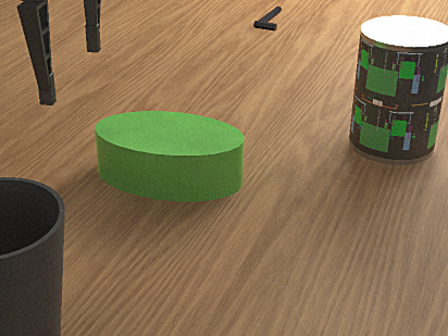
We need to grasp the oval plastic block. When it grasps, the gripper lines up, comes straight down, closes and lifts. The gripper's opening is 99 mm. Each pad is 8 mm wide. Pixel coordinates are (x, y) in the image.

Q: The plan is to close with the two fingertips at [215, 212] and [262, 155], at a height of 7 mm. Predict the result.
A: It slips out as the fingers close.
